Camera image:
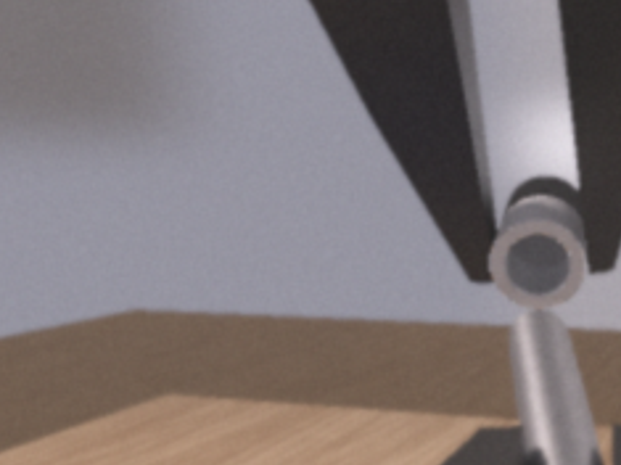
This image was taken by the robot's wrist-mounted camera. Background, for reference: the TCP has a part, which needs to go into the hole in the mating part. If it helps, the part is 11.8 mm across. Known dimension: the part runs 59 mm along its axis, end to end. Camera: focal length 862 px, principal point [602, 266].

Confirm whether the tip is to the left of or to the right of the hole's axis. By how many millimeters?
2.3 mm right
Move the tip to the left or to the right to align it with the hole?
Left
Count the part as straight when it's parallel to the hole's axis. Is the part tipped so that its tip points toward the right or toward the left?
Its tip points toward the left.
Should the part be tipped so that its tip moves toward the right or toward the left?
Its tip should move toward the right.
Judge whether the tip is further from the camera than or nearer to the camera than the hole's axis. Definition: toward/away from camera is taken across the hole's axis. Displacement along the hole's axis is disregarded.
Further
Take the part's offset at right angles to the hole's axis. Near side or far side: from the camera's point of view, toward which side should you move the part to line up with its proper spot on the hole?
Near side
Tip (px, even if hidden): [537, 333]
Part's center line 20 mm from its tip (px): [547, 383]
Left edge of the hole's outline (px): [505, 260]
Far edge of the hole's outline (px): [533, 294]
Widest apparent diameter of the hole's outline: 65 px
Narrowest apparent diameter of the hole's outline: 59 px
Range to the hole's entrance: 19.3 cm
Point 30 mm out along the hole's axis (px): [527, 322]
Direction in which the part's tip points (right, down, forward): [-0.15, -0.36, 0.92]
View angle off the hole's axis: 22°
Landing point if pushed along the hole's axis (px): [545, 285]
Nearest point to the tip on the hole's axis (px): [529, 311]
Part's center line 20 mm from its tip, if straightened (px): [530, 383]
